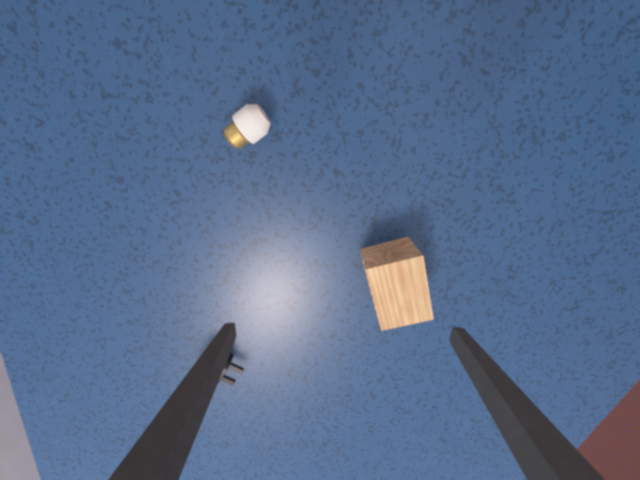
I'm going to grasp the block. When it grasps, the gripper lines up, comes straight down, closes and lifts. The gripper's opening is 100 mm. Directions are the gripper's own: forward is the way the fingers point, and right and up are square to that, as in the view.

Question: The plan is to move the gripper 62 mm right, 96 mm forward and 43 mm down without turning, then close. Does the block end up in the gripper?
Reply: No

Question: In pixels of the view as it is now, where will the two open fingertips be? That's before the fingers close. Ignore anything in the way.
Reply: (347, 294) and (465, 296)

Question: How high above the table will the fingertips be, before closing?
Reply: 45 mm
